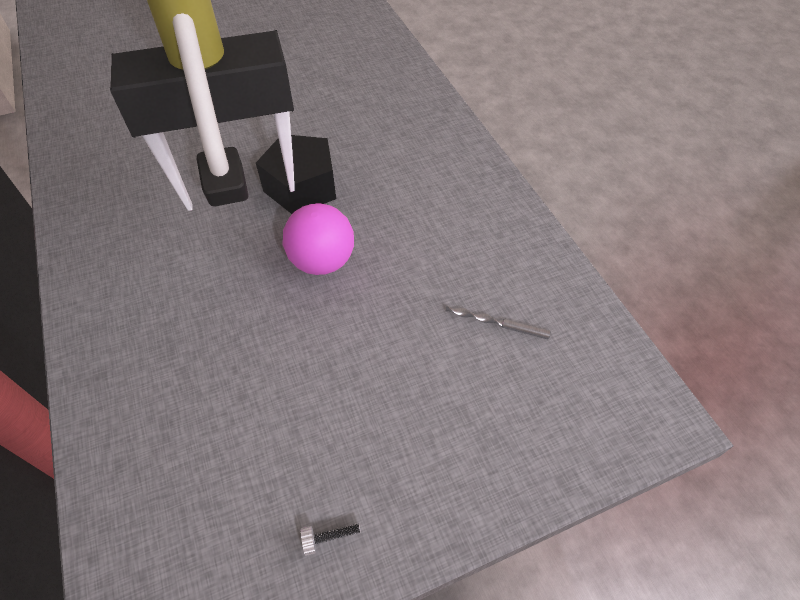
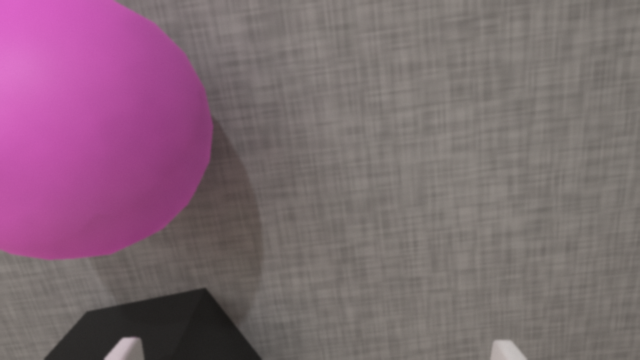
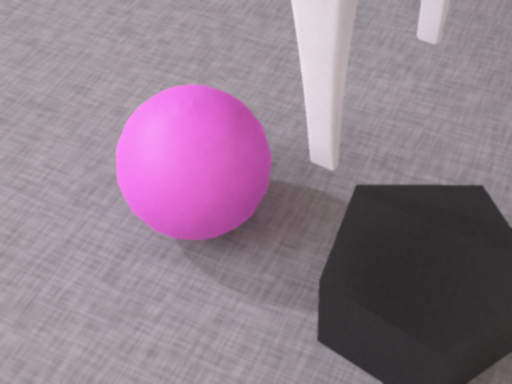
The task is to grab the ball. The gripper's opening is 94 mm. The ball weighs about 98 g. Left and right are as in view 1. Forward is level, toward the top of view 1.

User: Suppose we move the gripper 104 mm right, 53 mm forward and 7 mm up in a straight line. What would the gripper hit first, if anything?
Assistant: Nothing
